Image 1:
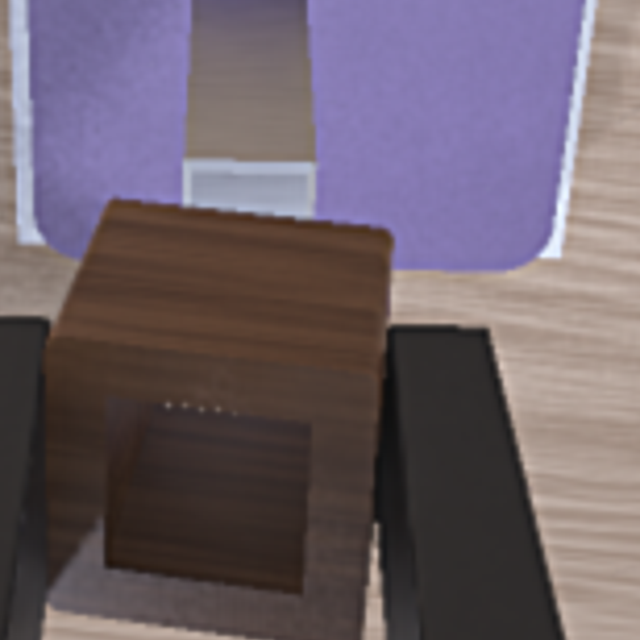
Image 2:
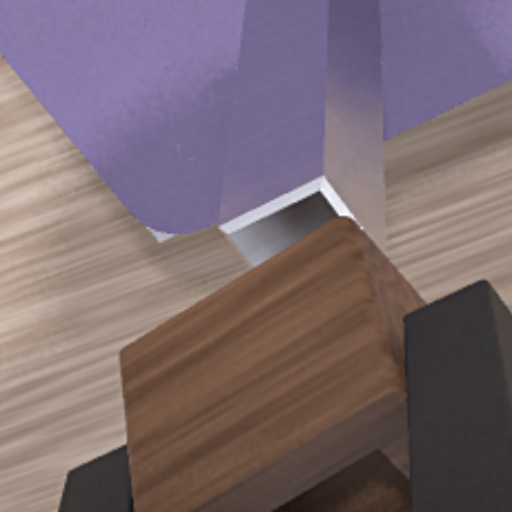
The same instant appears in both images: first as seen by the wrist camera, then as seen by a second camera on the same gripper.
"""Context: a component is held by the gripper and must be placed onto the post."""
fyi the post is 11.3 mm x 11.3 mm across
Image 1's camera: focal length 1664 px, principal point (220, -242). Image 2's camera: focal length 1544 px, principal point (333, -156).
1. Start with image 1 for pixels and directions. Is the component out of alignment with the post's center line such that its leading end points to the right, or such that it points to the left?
right
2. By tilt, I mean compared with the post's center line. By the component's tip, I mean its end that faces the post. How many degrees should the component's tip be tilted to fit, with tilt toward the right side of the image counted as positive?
-8°
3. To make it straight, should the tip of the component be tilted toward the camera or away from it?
The tip should be tilted 10° toward the camera.
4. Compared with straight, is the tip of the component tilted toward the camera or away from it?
The tip is tilted 10° away from the camera.
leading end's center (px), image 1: (243, 337)
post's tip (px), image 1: (248, 219)
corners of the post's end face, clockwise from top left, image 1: (191, 172), (308, 175), (303, 266), (190, 262)
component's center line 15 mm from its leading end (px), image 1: (213, 465)
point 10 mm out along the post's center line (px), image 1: (248, 303)
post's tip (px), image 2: (302, 249)
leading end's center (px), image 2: (301, 355)
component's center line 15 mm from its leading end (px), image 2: (336, 506)
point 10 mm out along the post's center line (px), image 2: (298, 326)
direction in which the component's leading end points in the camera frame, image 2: [-0.20, -0.47, 0.86]
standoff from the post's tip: 13.6 mm
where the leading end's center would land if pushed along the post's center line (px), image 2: (306, 247)
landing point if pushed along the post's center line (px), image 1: (243, 219)
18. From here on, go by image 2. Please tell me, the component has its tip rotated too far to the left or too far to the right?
Too far to the left.
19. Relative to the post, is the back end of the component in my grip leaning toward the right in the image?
Yes
